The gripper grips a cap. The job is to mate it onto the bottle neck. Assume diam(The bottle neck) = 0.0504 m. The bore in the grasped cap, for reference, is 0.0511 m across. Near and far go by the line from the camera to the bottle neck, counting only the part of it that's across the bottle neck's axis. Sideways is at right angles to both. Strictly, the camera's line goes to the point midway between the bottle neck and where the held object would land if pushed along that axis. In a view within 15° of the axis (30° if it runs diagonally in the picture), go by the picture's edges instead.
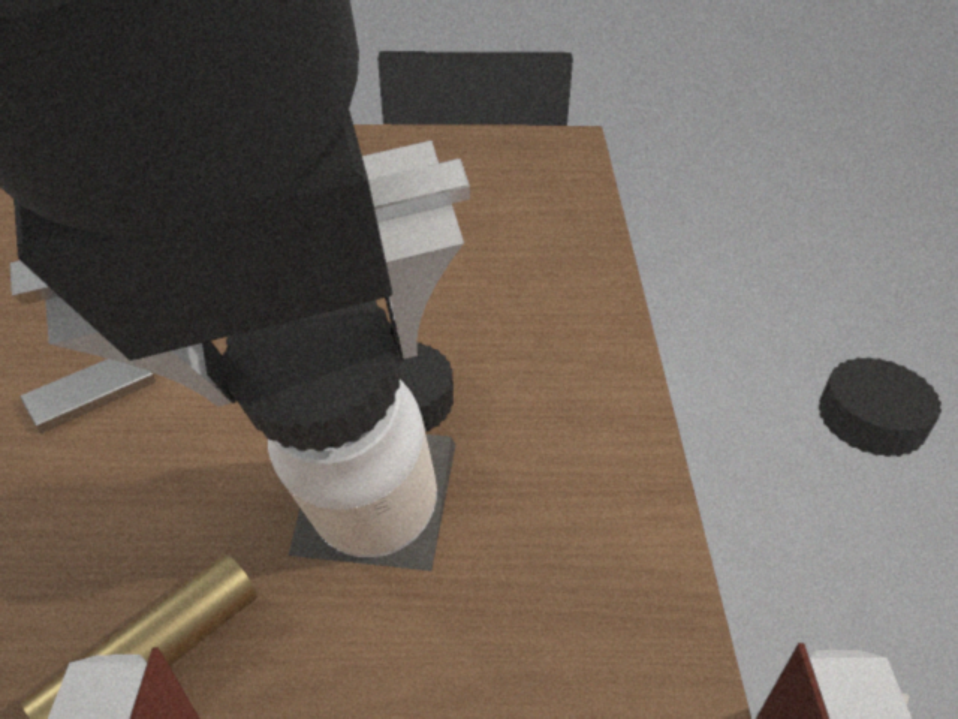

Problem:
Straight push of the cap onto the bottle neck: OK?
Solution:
Yes. It's lined up and straight, so guide it straight on.

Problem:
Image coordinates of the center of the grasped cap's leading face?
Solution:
[321, 377]

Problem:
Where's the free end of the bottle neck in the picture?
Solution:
[330, 397]

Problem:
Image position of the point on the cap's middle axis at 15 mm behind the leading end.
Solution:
[311, 355]

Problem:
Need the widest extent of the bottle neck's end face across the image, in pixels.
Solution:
136 px

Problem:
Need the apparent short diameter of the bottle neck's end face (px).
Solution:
115 px

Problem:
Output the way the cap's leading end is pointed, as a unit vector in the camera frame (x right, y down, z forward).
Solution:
[0.04, 0.48, 0.87]

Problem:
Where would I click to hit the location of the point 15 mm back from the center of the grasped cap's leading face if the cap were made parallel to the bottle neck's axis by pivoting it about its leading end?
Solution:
[311, 355]

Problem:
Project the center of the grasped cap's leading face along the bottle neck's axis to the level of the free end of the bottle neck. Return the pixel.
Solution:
[330, 397]
